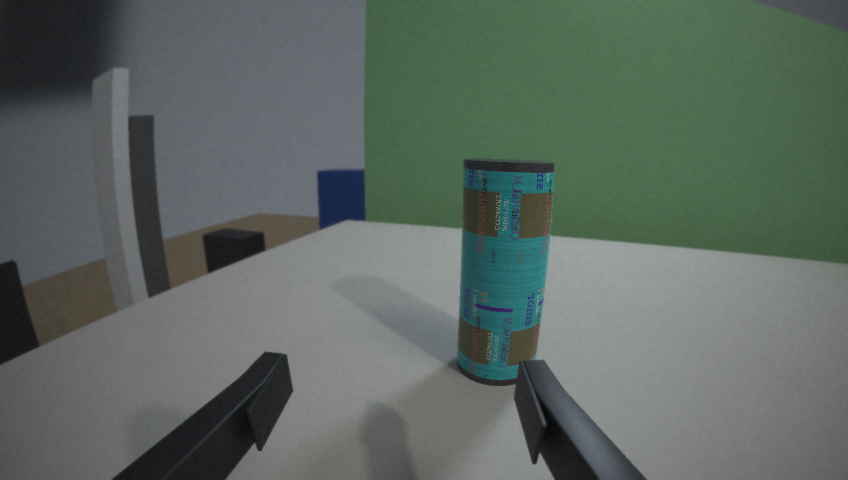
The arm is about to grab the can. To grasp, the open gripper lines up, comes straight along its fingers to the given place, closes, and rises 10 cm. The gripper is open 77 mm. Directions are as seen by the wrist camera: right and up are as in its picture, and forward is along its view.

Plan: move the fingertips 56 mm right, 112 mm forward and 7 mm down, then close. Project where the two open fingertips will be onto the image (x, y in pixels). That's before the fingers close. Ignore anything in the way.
(440, 325) and (559, 324)

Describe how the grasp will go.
It's held firmly, and lifts cleanly.

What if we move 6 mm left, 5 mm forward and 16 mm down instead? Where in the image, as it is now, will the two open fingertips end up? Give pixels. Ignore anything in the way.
(283, 407) and (495, 417)

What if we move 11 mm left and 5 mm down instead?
(263, 384) and (483, 396)

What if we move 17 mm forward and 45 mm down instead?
(314, 456) and (499, 463)

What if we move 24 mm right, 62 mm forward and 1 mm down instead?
(378, 335) and (533, 335)
